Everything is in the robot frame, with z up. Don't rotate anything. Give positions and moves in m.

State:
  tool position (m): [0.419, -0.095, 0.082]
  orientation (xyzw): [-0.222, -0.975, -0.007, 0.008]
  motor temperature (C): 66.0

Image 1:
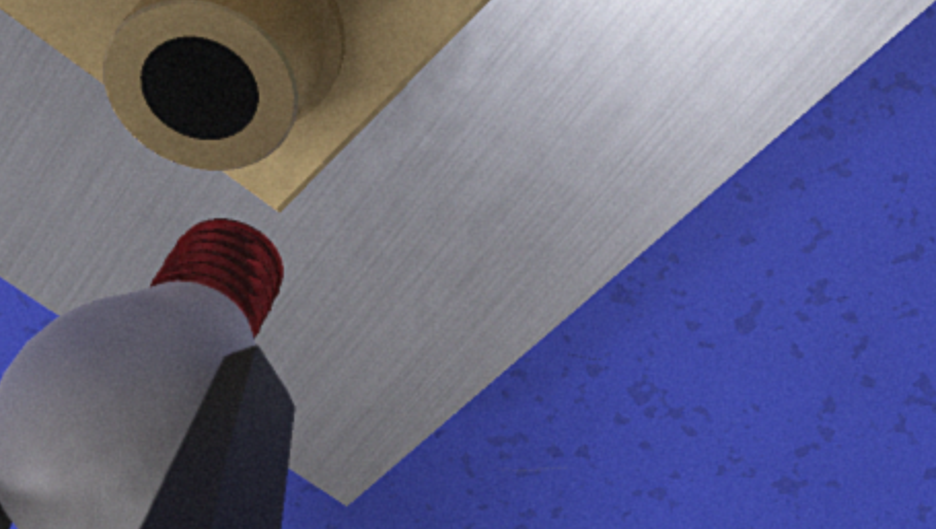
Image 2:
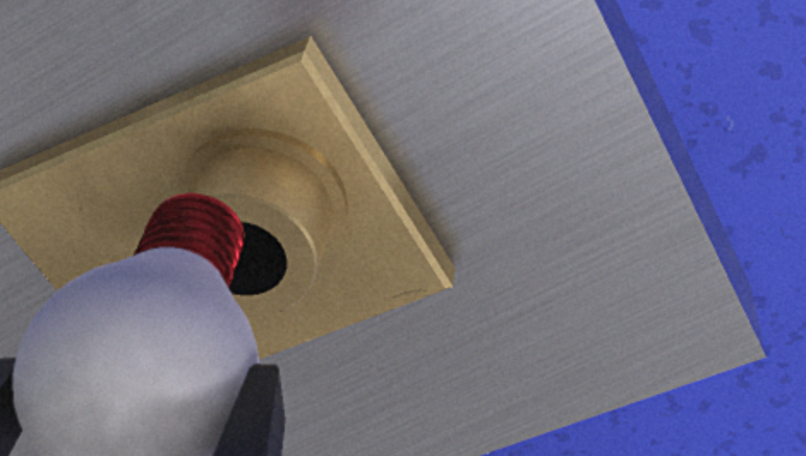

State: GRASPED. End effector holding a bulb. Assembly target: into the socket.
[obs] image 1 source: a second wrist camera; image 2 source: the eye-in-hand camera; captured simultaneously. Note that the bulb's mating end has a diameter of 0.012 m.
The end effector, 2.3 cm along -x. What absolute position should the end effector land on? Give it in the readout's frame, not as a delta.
[0.396, -0.095, 0.082]
